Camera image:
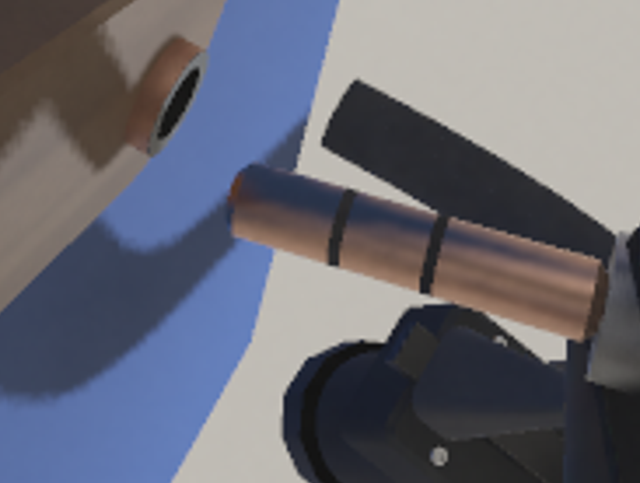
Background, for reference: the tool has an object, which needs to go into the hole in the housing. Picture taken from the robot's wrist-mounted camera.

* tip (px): (234, 195)
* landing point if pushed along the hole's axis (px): (167, 158)
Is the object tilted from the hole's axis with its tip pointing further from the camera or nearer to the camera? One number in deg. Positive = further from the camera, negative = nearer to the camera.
4.7
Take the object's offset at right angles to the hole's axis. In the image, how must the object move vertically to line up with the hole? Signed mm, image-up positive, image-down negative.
+4.4 mm
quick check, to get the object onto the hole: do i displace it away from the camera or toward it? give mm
toward the camera, 6.5 mm
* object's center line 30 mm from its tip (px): (603, 304)
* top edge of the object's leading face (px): (241, 169)
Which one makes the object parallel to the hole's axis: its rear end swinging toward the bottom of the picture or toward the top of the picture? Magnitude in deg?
down, 12.4°
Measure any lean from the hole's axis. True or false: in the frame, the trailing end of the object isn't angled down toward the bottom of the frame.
True
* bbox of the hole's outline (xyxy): [157, 66, 199, 139]
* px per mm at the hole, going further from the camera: 2.6
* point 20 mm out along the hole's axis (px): (403, 225)
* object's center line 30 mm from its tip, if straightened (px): (572, 384)
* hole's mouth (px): (178, 103)
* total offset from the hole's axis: 7.8 mm
